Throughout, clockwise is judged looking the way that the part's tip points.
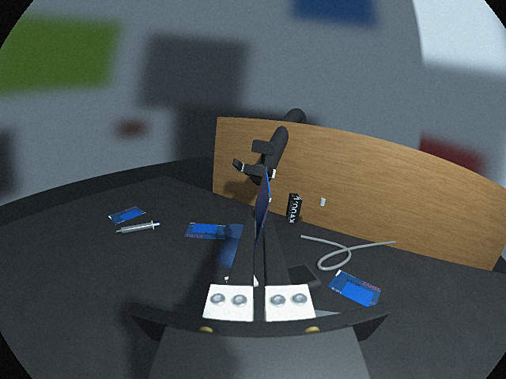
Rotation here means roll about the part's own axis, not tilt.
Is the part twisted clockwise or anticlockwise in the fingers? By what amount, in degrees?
14.7 degrees clockwise

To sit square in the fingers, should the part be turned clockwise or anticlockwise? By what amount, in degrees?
14.7 degrees anticlockwise
